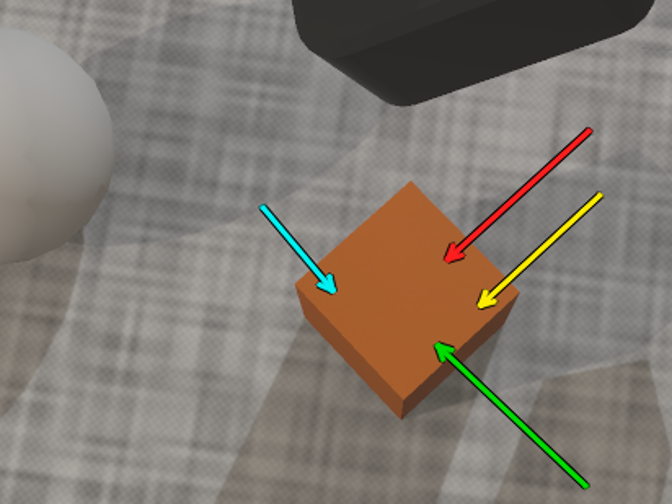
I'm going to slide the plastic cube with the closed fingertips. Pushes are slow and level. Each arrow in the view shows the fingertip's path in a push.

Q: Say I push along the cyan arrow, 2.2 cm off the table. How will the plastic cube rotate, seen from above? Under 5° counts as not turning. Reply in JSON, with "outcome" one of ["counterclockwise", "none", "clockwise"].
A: {"outcome": "counterclockwise"}
